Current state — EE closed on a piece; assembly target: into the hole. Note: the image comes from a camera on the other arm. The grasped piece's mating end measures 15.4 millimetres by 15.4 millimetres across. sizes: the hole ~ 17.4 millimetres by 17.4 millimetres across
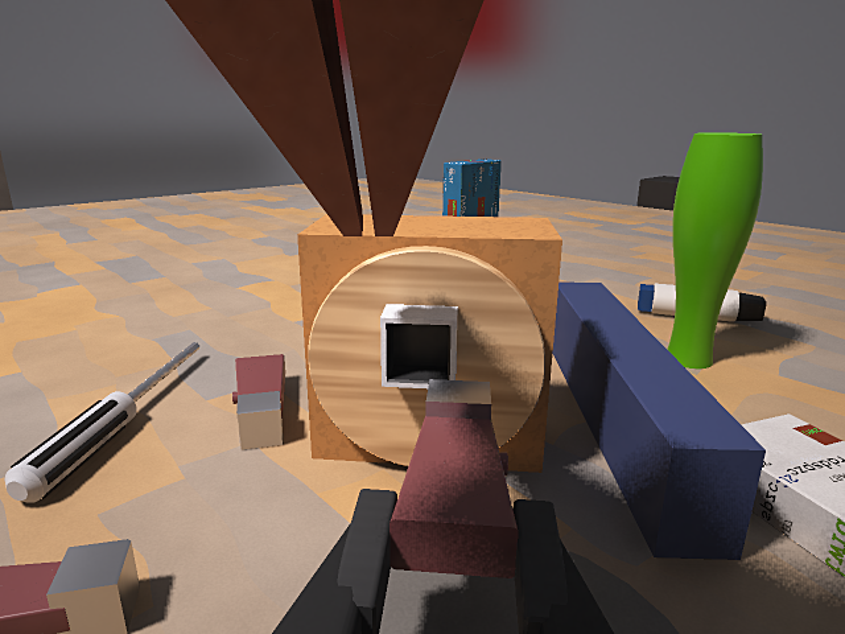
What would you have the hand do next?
Swing the piece's tail end 3° away from the viewer, pivoting on its tip. Move the piece 13 mm to the left and 5 mm toward the viewer. Then guide it straight in.
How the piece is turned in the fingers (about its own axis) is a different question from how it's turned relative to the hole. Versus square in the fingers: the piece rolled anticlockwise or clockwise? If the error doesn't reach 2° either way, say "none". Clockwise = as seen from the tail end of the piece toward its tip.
none
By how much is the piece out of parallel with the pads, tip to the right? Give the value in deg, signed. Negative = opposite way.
0
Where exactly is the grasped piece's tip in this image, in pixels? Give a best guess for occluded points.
(458, 406)
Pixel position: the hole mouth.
(418, 354)
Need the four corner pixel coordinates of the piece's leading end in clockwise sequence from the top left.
(431, 379), (488, 382), (485, 433), (430, 430)
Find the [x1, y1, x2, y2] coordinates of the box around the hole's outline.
[388, 325, 448, 382]
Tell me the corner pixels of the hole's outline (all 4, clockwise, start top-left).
(388, 325), (448, 327), (447, 382), (388, 380)
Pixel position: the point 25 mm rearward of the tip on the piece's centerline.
(456, 454)
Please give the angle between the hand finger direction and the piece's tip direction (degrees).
5
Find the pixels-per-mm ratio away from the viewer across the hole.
3.1
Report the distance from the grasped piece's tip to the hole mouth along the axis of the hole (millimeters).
19
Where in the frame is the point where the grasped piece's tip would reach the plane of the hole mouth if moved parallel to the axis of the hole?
(460, 376)
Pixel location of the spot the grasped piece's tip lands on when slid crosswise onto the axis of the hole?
(411, 382)
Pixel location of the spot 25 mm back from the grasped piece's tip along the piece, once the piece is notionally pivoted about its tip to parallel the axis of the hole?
(456, 459)
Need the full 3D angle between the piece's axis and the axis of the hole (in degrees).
3
